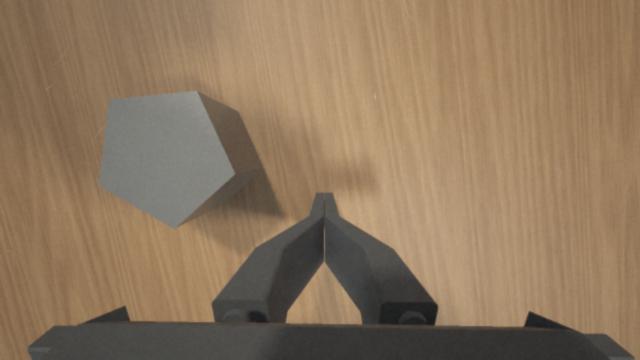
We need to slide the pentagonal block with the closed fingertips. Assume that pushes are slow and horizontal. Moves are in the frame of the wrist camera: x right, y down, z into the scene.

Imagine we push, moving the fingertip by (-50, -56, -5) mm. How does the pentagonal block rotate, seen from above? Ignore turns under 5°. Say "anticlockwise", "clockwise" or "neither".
anticlockwise
